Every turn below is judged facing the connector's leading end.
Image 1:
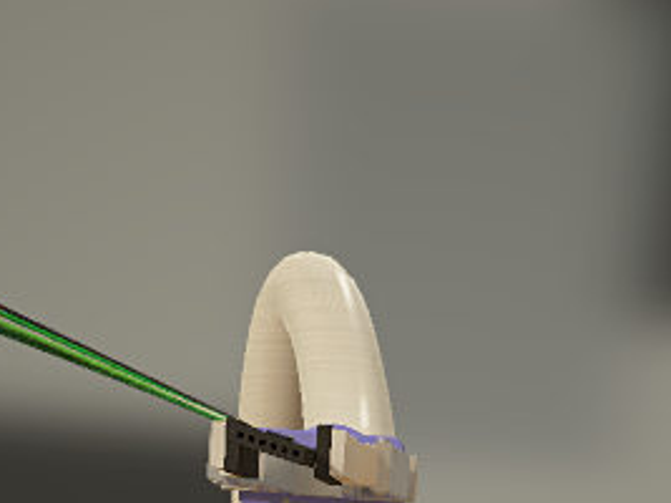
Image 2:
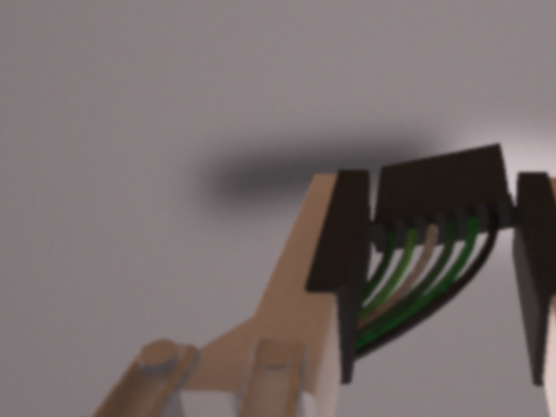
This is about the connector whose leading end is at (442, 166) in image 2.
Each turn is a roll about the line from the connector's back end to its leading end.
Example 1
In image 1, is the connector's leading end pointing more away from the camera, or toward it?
Toward

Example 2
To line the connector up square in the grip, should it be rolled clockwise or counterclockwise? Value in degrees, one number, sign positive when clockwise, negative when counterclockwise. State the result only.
-14.1
